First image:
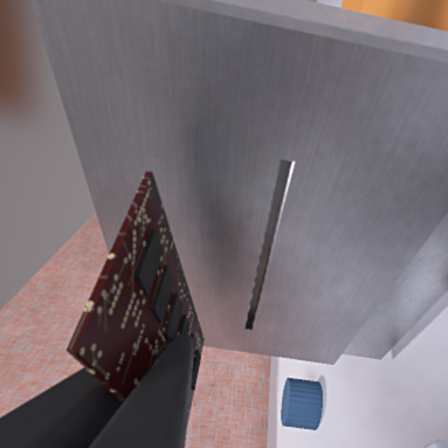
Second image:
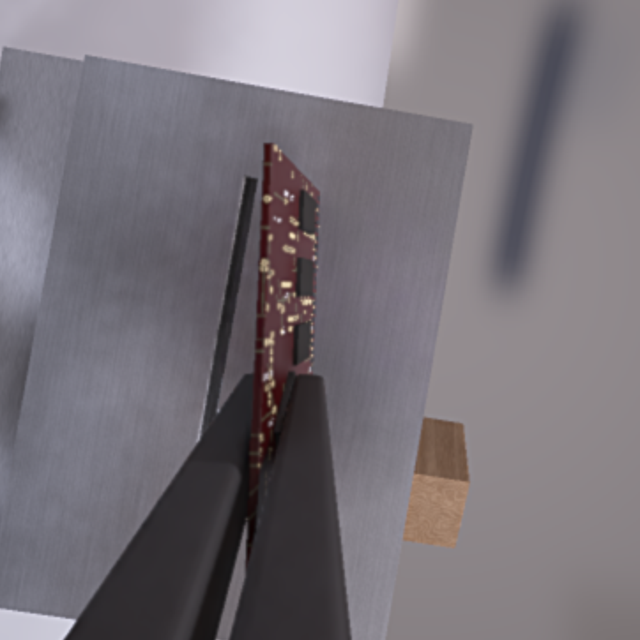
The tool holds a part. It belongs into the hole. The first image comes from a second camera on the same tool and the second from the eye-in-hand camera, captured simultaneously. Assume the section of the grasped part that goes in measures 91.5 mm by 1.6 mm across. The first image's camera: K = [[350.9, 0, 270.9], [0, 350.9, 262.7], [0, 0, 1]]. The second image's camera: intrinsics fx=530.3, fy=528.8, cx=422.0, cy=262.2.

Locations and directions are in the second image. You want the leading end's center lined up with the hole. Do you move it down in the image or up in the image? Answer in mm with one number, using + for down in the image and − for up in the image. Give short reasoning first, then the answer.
Leading end at (309, 374), hole at (220, 348)
Gap along the axis ≈ 10.7 mm
Pushed straight in, it lands at (317, 366)
Its miss has a component of 18.0 px down in the image
Scale that way ≈ 3.74 px/mm
Offset = 18.0 / 3.74 = 4.8 mm
Answer: -4.8

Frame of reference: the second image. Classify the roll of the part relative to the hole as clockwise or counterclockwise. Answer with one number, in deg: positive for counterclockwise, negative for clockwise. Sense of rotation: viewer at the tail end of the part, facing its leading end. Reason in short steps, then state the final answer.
Across its leading end, its midline runs from (302, 554) to (316, 200)
Matched to the hole, that would run from (277, 551) to (340, 203)
So it's rolled about 8° counterclockwise
Answer: +8

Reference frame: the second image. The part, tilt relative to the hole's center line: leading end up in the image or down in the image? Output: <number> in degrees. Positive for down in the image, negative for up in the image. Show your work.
Leading end at (309, 374)
30 mm back along its center line: (279, 399)
If it were straight, that would be at (281, 406)
The difference has a component of 6.5 px up in the image
At about 5.23 px/mm, that's 6.5 / 5.23 = 1.2 mm
Its tail end leans asin(1.2 / 30) = 2° that way, so its leading end points down in the image
Answer: +2

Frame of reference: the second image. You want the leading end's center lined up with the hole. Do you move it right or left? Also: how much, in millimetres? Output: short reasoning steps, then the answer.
Leading end at (309, 374), hole at (220, 348)
Gap along the axis ≈ 10.7 mm
Pushed straight in, it lands at (317, 366)
Its miss has a component of 96.2 px right
Scale that way ≈ 3.78 px/mm
Offset = 96.2 / 3.78 = 25.4 mm
Answer: 25.4 mm left

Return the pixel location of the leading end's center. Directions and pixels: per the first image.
(184, 280)

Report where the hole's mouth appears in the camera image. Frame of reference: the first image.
(262, 269)

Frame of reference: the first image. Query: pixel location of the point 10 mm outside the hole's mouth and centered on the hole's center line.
(259, 291)

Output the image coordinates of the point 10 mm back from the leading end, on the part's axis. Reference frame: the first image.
(177, 305)

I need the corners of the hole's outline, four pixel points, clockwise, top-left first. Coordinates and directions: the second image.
(244, 179), (256, 181), (197, 519), (185, 517)

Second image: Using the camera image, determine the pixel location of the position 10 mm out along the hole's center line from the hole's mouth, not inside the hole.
(206, 355)

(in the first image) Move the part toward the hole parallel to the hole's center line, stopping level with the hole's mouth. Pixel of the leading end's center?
(191, 256)
